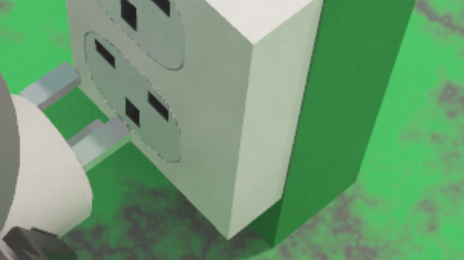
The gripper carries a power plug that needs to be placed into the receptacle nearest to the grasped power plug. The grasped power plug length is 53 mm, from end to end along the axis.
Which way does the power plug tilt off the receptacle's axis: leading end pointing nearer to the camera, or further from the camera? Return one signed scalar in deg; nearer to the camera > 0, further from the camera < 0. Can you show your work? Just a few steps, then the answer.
Leading end at (102, 116)
20 mm back along its center line: (43, 157)
If it were straight, that would be at (44, 158)
The difference has a component of 0.8 px further from the camera
At about 0.88 px/mm, that's 0.8 / 0.88 = 0.9 mm
Its rear end leans asin(0.9 / 20) = 3° that way, so its leading end points nearer to the camera
So: +3

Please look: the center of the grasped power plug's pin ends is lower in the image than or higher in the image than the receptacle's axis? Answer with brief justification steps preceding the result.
Leading end at (102, 116), receptacle at (132, 98)
Gap along the axis ≈ 10.1 mm
Pushed straight in, it lands at (130, 95)
Its miss has a component of 3.1 px toward the top of the picture
Scale that way ≈ 3.65 px/mm
Offset = 3.1 / 3.65 = 0.8 mm
So: higher

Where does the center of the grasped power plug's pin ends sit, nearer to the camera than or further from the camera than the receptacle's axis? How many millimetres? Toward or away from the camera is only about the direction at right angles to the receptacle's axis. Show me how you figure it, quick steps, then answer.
Leading end at (102, 116), receptacle at (132, 98)
Gap along the axis ≈ 10.1 mm
Pushed straight in, it lands at (130, 95)
Its miss has a component of 0.6 px nearer to the camera
Scale that way ≈ 1.18 px/mm
Offset = 0.6 / 1.18 = 0.5 mm
So: nearer, 0.5 mm

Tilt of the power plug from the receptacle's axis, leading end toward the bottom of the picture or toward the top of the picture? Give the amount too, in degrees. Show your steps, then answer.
Leading end at (102, 116)
20 mm back along its center line: (43, 157)
If it were straight, that would be at (44, 158)
The difference has a component of 1.1 px toward the top of the picture
At about 3.74 px/mm, that's 1.1 / 3.74 = 0.3 mm
Its rear end leans asin(0.3 / 20) = 1° that way, so its leading end points toward the bottom of the picture
So: down, 1°
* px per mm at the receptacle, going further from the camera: 1.2
